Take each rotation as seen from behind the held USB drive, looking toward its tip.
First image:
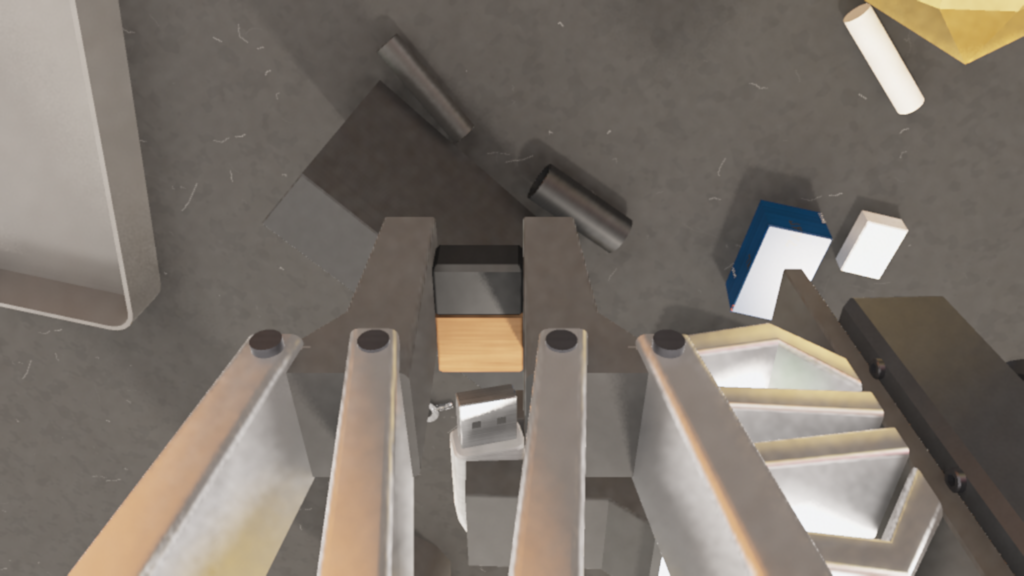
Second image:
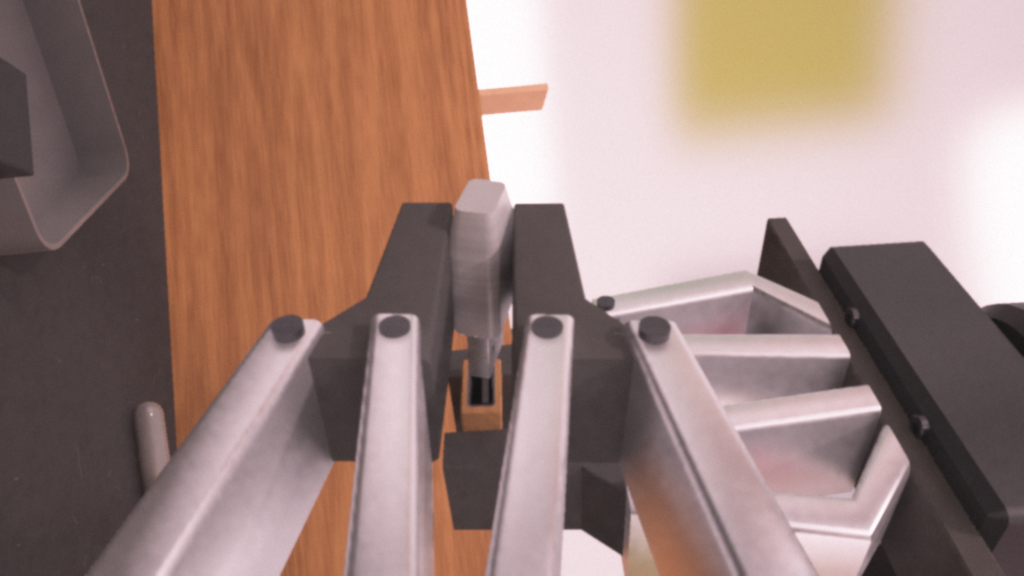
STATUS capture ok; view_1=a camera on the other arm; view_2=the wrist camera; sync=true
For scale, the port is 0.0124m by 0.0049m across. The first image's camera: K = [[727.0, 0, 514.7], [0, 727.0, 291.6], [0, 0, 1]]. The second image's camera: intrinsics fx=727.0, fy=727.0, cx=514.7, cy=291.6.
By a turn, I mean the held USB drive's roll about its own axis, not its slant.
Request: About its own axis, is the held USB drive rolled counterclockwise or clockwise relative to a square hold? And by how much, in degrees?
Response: Clockwise, 12.1°
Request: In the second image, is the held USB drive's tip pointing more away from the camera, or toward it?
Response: Away
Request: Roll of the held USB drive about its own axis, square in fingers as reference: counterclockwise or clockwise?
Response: Clockwise
